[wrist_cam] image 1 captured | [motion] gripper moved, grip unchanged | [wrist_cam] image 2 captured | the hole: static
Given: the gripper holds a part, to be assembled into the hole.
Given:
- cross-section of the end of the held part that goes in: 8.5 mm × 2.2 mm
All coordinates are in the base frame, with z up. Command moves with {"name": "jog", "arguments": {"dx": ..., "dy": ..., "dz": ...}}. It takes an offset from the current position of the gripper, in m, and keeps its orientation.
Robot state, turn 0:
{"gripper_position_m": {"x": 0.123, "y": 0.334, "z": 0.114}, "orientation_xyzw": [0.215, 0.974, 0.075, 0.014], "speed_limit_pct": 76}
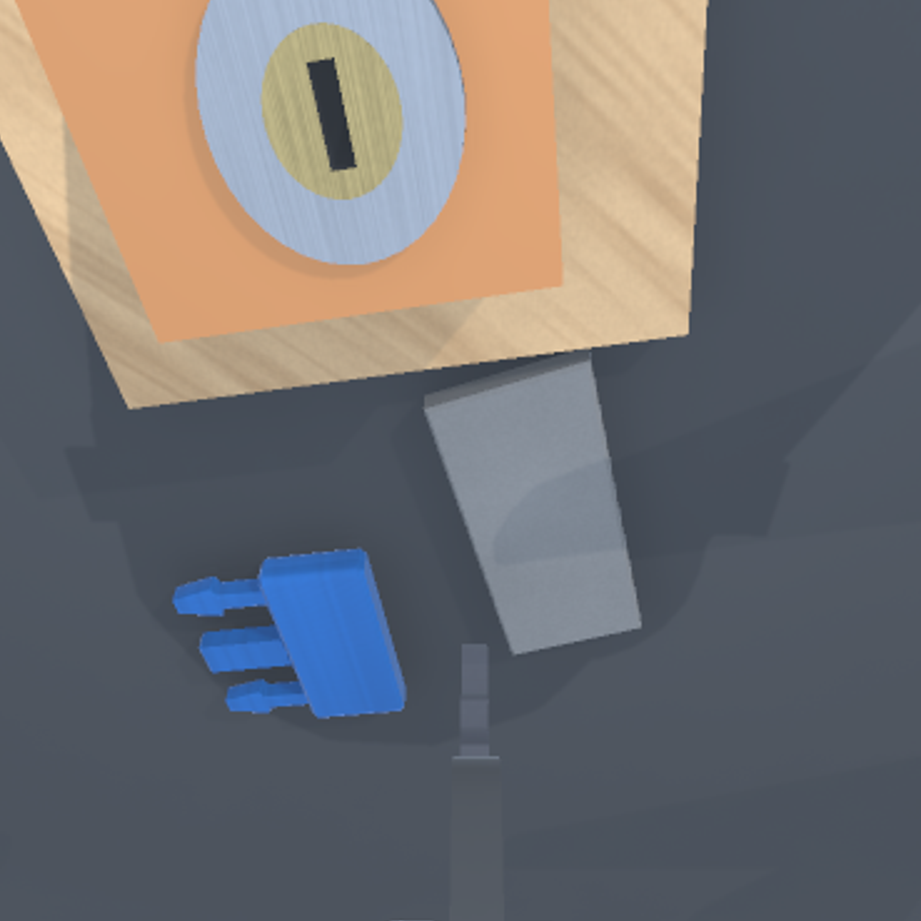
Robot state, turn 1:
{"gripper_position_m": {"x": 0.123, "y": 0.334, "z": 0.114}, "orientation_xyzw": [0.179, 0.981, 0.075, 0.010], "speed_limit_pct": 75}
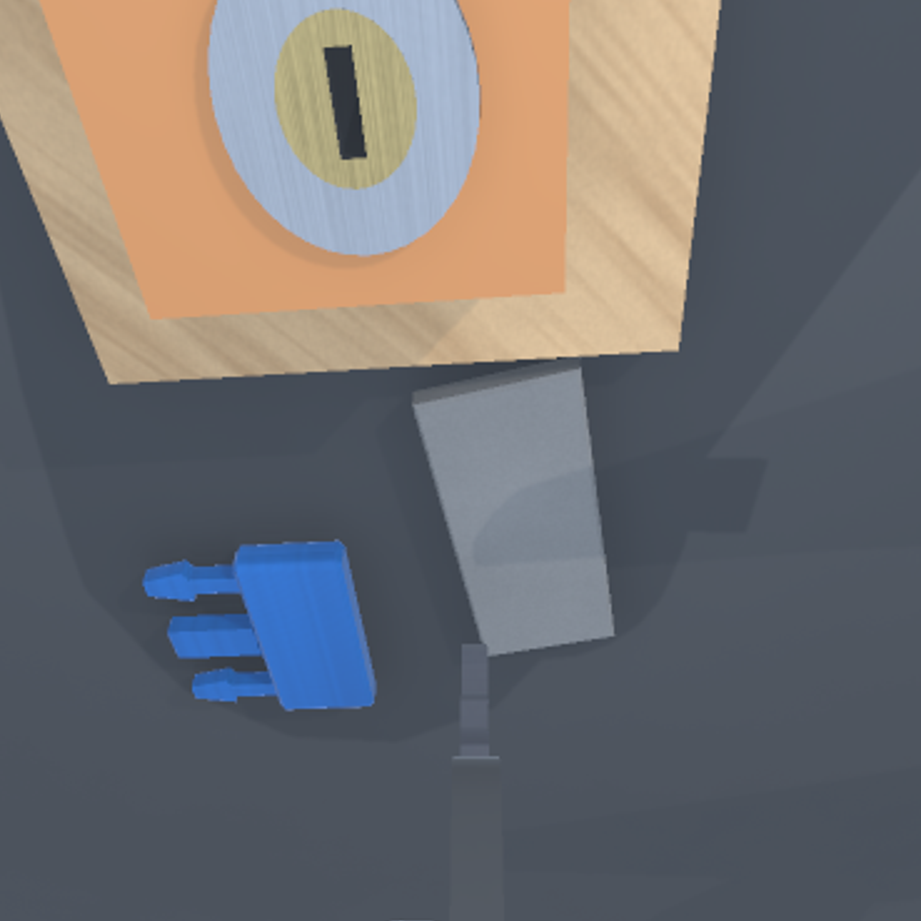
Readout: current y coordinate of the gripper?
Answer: 0.334 m
